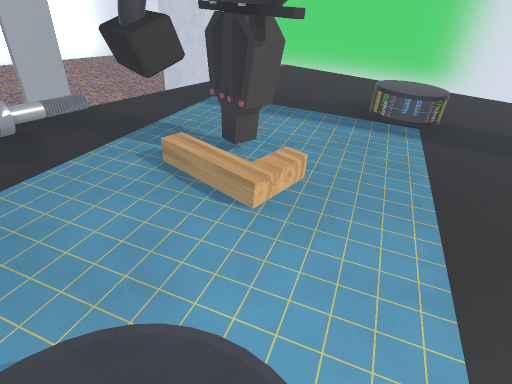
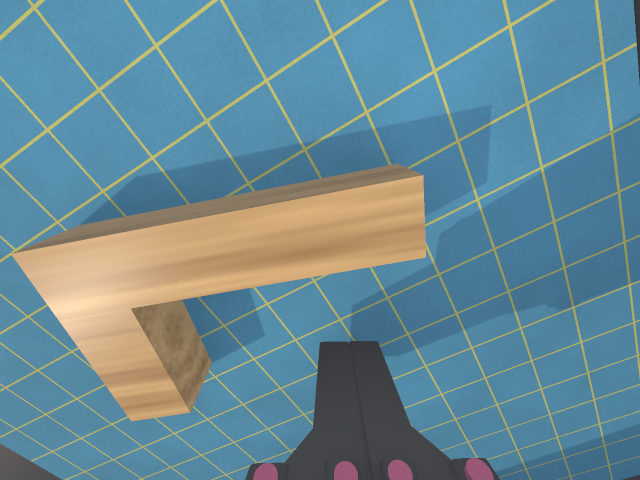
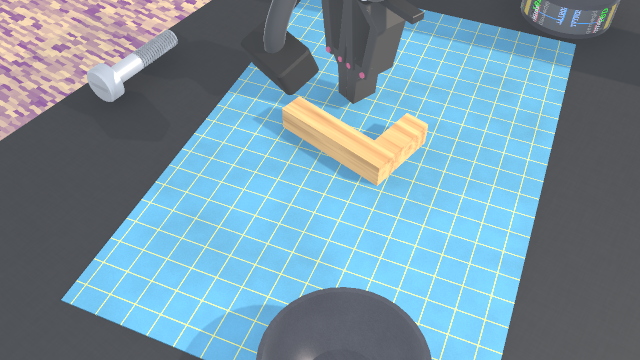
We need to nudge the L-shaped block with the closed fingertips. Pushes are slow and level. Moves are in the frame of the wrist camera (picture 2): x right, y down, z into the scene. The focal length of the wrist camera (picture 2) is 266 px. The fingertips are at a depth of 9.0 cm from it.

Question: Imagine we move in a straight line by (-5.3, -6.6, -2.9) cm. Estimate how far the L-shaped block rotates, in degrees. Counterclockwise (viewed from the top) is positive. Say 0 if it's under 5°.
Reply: 56
